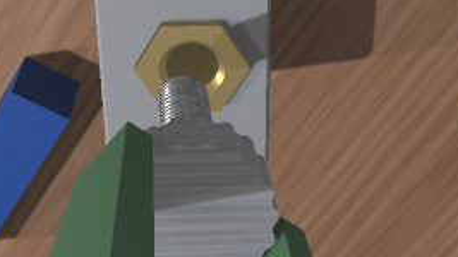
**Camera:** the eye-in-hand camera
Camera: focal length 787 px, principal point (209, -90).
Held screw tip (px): (182, 98)
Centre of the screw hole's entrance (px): (191, 69)
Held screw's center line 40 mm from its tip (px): (191, 192)
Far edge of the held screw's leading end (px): (181, 121)
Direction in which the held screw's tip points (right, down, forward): [-0.07, -0.19, 0.98]
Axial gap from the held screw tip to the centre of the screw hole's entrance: 15.8 mm
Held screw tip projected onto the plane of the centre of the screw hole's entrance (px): (184, 60)
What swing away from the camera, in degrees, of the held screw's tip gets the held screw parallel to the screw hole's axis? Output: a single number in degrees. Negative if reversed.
-11.2
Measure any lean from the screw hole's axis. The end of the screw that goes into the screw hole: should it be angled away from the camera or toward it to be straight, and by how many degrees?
Toward the camera, 11.2°
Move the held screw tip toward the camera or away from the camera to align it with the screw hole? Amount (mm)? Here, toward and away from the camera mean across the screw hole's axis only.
Away, 2.7 mm
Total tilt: 11.8°
